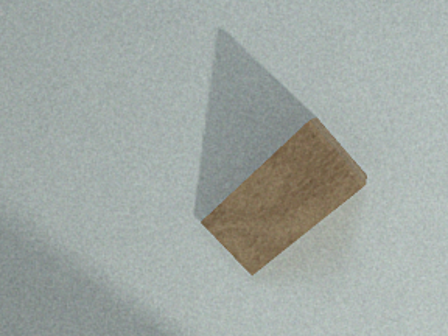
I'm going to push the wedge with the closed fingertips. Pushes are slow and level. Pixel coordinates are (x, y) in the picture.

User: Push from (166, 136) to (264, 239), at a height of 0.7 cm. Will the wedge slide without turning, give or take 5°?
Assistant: No
